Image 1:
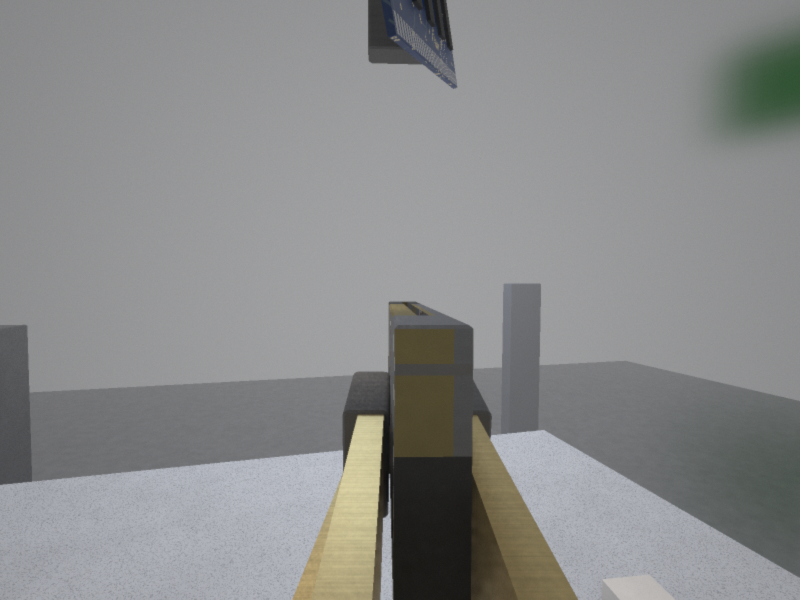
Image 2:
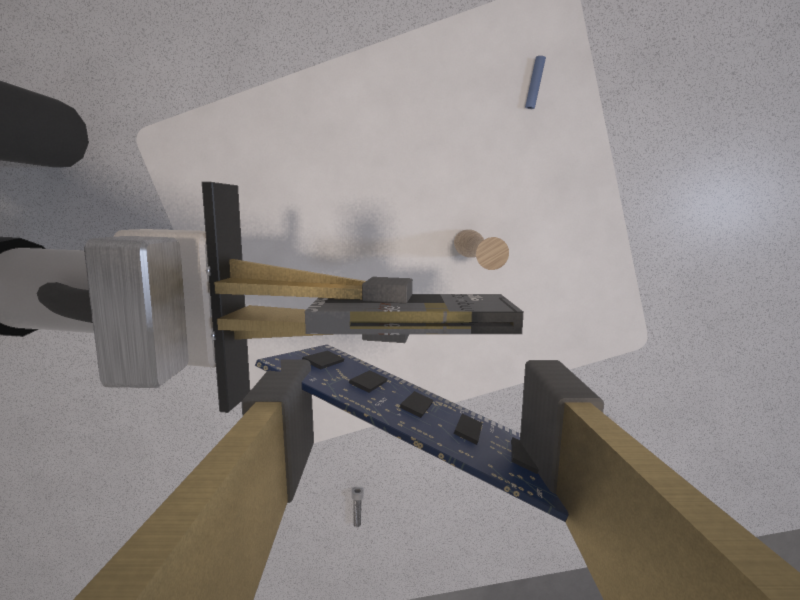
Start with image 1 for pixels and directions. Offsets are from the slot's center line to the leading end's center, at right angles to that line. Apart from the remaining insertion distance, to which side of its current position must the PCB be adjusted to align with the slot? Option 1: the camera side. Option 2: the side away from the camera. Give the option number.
2
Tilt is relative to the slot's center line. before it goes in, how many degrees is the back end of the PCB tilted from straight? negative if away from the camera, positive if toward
+16.6°
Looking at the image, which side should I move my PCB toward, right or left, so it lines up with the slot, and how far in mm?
Left, 6 mm
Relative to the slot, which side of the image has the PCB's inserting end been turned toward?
Right
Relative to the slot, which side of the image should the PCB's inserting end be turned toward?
Left
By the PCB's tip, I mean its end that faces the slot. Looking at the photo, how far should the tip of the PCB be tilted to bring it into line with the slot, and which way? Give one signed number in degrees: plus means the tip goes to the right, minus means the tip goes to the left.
-10.8°
